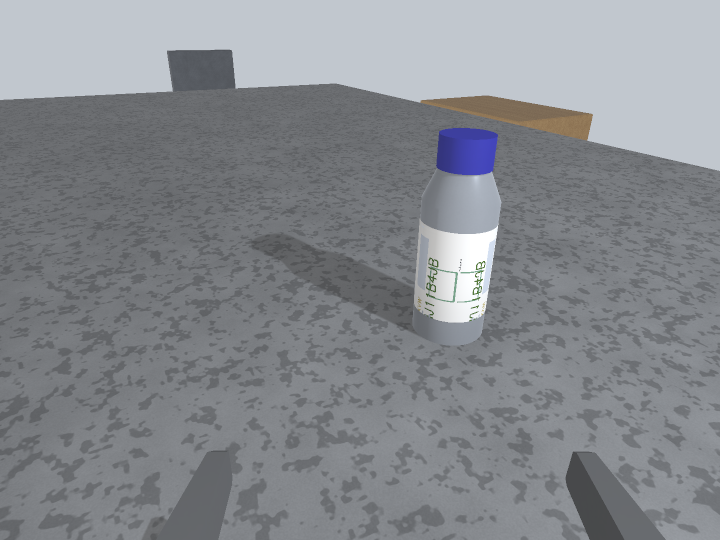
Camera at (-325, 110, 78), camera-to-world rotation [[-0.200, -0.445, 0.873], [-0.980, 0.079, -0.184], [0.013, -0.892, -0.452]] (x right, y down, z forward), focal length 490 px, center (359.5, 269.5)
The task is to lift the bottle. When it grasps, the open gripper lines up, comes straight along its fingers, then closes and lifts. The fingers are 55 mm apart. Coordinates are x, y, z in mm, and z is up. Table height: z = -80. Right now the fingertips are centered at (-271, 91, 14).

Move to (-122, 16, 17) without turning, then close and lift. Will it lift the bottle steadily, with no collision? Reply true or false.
false
